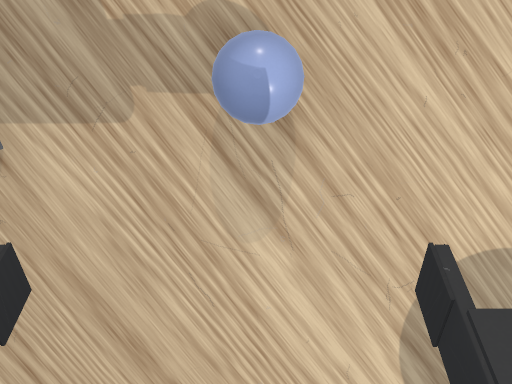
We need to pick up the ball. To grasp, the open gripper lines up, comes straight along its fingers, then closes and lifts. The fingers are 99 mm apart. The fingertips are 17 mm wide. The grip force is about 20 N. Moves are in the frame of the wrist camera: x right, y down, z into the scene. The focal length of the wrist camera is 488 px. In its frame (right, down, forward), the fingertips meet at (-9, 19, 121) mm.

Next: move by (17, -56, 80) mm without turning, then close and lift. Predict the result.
It's held firmly, and lifts cleanly.

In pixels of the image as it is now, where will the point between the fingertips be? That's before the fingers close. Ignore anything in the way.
(276, 101)

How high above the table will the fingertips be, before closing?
11 mm

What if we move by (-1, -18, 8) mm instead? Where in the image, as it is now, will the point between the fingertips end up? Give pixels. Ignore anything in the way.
(217, 194)

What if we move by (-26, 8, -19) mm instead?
(87, 318)

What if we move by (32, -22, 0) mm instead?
(351, 179)

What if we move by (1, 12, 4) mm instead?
(224, 310)

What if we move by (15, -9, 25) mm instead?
(277, 224)

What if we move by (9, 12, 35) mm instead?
(256, 287)

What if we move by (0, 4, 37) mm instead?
(228, 262)

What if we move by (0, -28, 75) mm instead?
(234, 167)
